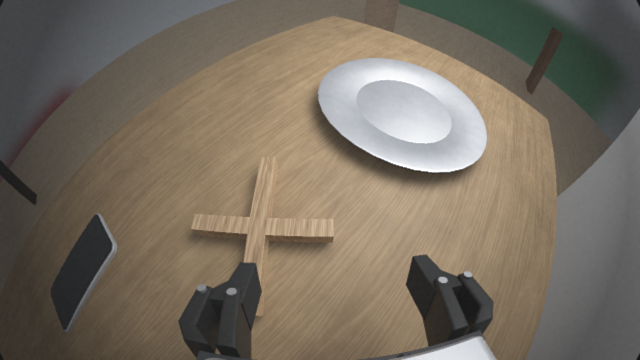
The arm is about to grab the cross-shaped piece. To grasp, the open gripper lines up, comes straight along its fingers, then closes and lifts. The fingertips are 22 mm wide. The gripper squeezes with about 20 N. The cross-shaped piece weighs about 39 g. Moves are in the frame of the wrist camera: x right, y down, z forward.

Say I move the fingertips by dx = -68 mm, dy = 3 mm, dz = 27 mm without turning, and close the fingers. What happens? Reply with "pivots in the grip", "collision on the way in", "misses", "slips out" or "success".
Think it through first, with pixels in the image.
Open fingertips: (183, 257) and (293, 263)
Their height above the table: 42 mm
Way in: clear.
Between the pads: nothing. They close 23 mm to the side of it.
Answer: misses

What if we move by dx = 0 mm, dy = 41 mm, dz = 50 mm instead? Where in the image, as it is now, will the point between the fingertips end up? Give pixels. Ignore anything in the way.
(330, 297)

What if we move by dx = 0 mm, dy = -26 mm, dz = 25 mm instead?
(333, 224)

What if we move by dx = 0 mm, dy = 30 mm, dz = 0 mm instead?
(334, 322)
